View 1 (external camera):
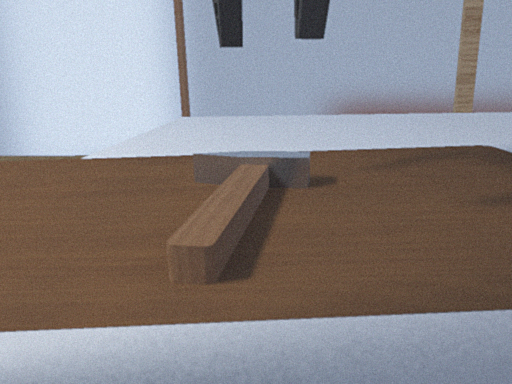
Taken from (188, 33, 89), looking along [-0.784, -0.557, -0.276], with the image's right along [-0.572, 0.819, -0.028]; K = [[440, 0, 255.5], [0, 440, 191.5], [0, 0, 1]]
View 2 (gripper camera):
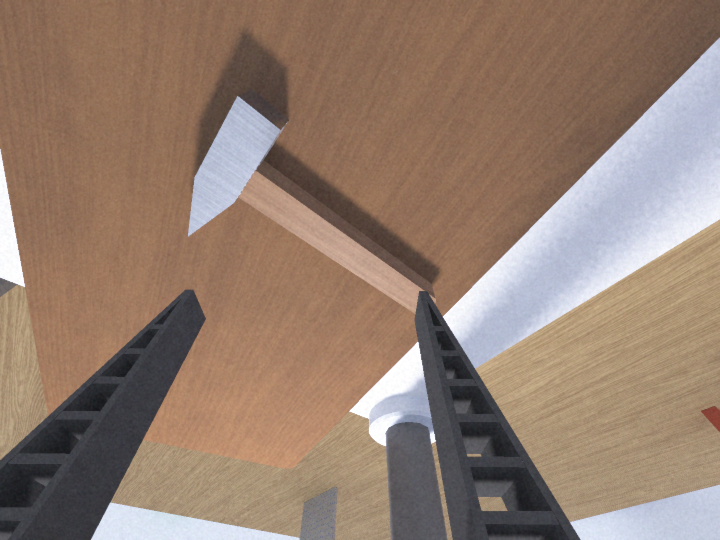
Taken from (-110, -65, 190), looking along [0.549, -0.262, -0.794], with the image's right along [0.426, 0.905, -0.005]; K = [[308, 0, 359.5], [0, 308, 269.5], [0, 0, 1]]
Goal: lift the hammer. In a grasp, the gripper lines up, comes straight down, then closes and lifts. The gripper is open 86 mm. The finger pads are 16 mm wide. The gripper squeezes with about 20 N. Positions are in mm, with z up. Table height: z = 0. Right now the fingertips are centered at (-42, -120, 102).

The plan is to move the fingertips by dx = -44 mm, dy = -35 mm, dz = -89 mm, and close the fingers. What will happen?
It's held firmly, and lifts cleanly.

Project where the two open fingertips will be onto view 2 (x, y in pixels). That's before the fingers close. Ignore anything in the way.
(162, 165) and (311, 166)
